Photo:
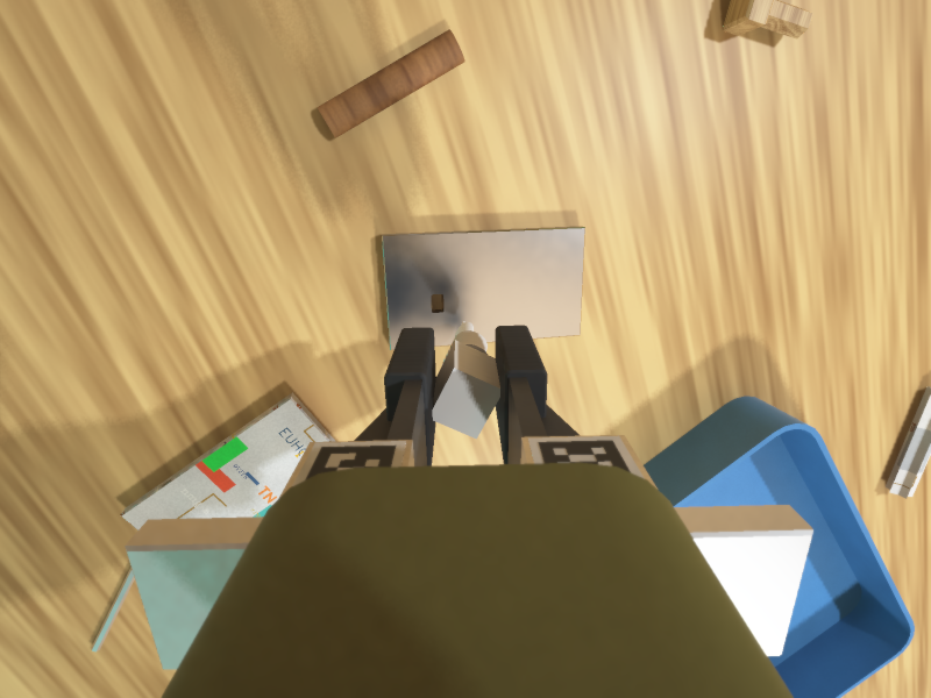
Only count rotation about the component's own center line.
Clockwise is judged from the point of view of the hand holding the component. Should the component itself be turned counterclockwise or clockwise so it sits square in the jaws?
Counterclockwise

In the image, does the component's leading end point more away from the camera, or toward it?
Away
